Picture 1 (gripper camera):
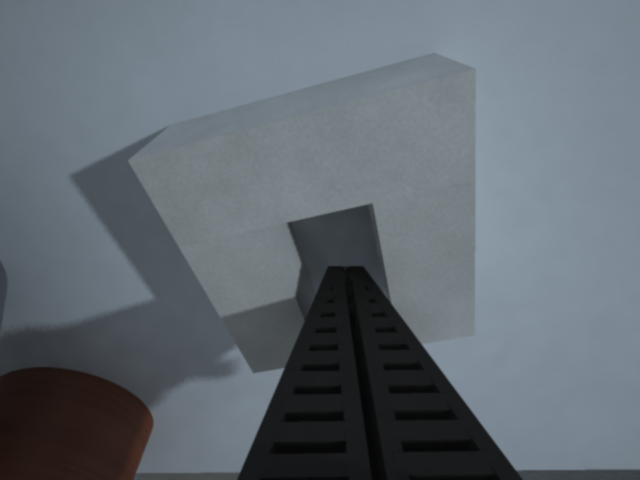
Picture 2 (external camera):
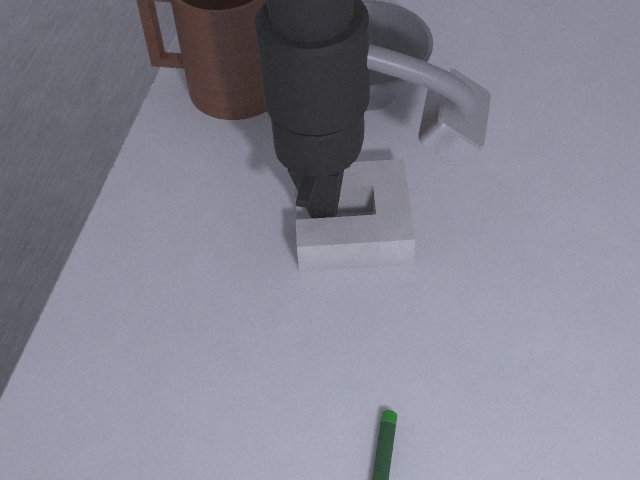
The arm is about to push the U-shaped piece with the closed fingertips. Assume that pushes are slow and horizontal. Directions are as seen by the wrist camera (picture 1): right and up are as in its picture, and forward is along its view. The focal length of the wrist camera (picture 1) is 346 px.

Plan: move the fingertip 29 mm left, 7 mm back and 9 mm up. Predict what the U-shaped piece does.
It slides, and turns clockwise by about 25° (seen from above).
